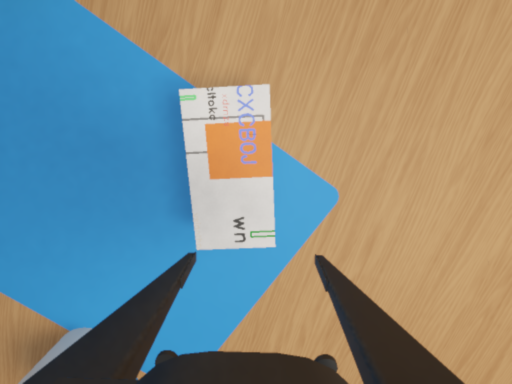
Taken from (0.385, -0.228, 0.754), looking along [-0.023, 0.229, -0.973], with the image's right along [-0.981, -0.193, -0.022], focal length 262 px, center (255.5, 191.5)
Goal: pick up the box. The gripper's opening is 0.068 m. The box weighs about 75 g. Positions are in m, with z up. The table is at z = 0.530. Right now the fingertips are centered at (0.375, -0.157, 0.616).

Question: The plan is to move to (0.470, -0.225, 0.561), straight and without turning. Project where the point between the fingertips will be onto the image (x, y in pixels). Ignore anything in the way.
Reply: (144, 109)

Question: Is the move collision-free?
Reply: No
